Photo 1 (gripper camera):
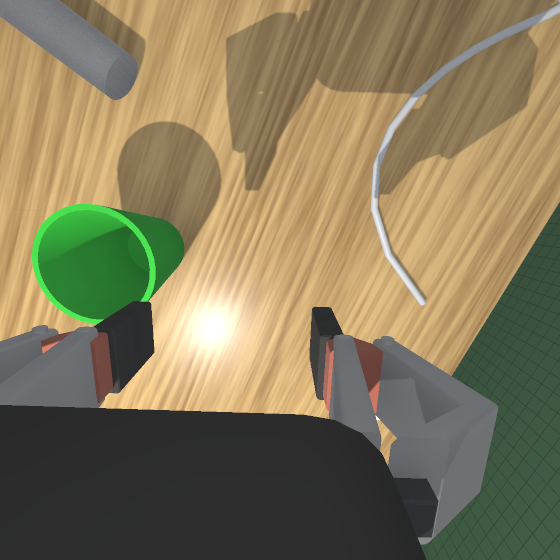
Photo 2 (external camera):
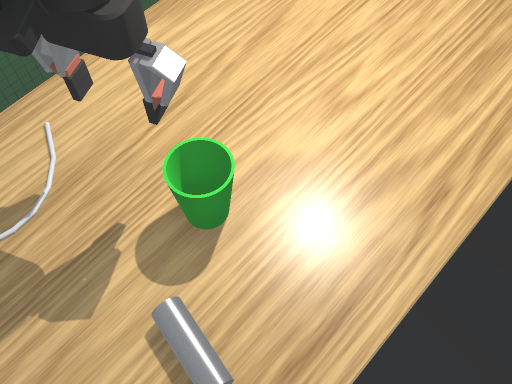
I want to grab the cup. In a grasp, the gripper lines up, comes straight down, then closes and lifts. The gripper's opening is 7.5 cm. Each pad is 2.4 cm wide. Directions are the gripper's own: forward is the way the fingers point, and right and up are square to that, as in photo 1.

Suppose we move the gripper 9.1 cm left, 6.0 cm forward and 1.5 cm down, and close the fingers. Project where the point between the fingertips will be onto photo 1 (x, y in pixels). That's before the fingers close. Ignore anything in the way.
(110, 313)

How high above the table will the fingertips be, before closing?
7.4 cm

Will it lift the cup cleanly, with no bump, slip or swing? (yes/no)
no

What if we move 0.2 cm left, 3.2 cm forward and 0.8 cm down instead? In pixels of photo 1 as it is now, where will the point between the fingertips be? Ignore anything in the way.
(237, 322)

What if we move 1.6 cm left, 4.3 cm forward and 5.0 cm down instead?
(218, 376)

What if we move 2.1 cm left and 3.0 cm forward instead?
(202, 309)

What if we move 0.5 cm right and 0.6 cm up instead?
(242, 319)

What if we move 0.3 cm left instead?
(224, 330)

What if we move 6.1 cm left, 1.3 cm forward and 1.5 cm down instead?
(120, 343)

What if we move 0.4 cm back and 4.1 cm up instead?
(229, 244)
